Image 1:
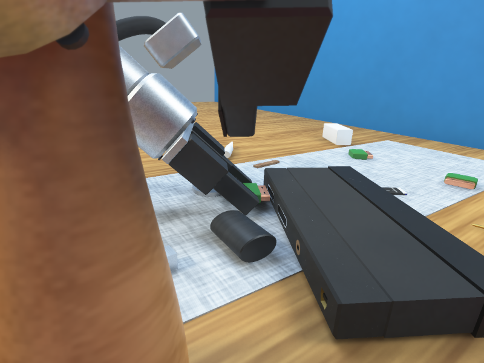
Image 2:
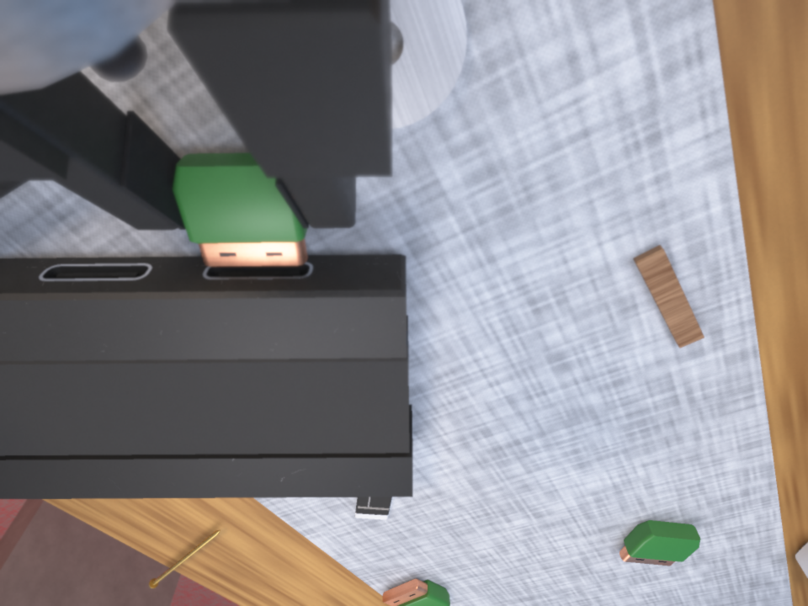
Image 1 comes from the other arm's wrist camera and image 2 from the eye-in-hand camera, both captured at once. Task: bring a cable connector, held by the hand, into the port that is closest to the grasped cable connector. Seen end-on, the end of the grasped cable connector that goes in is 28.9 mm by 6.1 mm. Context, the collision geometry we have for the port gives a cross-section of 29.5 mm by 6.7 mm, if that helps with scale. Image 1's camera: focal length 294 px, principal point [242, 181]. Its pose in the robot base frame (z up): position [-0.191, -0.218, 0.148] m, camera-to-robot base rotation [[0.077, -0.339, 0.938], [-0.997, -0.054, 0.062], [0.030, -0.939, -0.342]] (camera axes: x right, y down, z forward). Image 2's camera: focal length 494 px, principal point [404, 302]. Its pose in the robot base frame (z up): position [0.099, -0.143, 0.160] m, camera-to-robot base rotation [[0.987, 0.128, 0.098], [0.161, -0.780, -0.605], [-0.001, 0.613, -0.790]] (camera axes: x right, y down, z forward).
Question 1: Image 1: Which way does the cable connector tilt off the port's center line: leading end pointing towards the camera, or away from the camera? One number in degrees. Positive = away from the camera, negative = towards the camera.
0.4
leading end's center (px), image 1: [267, 193]
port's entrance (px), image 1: [270, 193]
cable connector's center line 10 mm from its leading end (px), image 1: [256, 193]
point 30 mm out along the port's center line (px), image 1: [239, 193]
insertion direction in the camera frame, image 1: [0.99, -0.01, 0.10]
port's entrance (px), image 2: [258, 270]
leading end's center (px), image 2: [256, 260]
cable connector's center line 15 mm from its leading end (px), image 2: [245, 213]
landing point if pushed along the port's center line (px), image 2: [258, 270]
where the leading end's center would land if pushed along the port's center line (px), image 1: [270, 193]
